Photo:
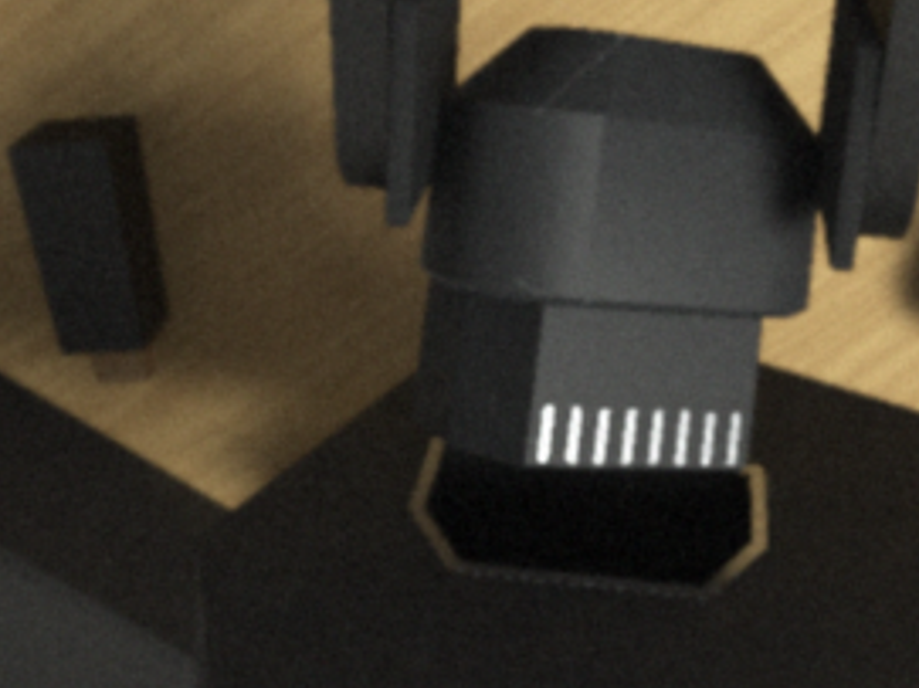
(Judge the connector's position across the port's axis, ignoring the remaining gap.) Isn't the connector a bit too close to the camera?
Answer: Yes

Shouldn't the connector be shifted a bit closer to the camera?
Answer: No

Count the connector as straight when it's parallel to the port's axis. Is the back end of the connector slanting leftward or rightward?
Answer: It slants rightward.

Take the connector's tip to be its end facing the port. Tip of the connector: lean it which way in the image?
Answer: Right

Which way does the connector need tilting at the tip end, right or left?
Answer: Right

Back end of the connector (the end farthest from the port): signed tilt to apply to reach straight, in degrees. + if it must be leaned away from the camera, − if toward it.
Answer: -21°

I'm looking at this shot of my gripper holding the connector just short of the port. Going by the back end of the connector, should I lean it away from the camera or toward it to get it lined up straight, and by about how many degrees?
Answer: Toward the camera, 21°

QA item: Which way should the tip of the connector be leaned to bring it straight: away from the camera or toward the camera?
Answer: The tip should be leaned 21° away from the camera.
